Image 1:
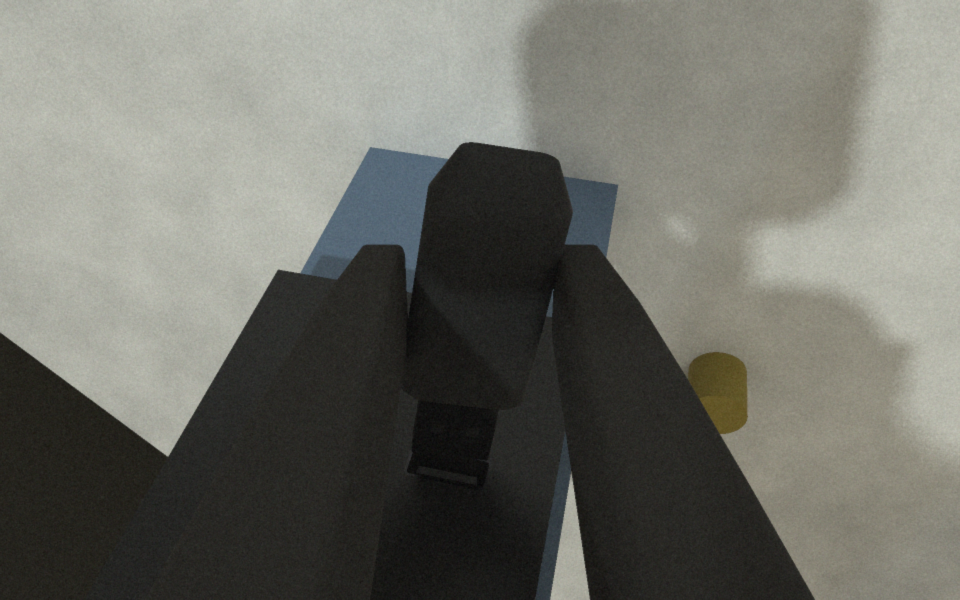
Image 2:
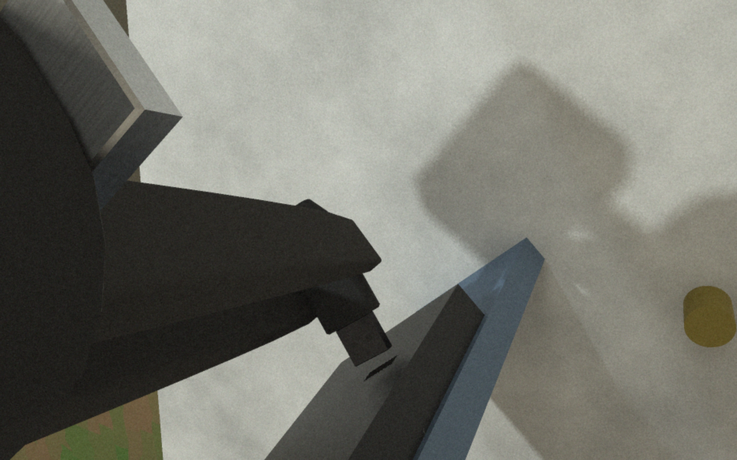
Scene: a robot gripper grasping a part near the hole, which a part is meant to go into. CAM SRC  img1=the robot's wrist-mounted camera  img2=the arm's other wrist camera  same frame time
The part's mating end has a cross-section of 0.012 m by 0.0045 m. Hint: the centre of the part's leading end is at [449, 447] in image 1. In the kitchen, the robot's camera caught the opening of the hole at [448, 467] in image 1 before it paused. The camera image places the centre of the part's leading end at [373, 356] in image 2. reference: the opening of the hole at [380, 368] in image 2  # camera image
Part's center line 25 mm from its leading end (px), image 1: [476, 319]
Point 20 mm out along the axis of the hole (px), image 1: [449, 386]
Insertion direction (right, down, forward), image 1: [-0.03, 0.72, 0.69]
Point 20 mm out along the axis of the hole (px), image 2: [336, 316]
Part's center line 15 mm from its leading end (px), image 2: [349, 311]
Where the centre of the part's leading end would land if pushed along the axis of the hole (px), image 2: [382, 366]
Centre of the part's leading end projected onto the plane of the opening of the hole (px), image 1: [449, 461]

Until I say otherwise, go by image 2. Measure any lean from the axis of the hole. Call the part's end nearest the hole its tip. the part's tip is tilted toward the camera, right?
yes

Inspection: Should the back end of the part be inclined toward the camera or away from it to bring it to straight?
The back end should be inclined 5.4° toward the camera.

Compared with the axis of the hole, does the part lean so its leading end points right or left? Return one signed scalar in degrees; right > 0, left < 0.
-11.6

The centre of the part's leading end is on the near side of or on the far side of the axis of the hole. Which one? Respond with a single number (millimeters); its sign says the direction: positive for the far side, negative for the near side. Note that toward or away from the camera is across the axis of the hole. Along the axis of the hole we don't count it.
1

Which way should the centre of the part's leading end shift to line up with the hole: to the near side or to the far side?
Near side

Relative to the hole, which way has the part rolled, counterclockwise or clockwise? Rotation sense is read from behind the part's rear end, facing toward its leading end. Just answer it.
Counterclockwise

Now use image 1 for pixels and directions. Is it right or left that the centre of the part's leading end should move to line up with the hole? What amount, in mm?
0 mm

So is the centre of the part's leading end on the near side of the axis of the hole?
No

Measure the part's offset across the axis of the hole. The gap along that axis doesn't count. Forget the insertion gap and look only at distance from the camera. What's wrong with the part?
Too far from the camera.

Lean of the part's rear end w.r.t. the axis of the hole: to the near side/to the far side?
Far side

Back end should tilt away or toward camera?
toward
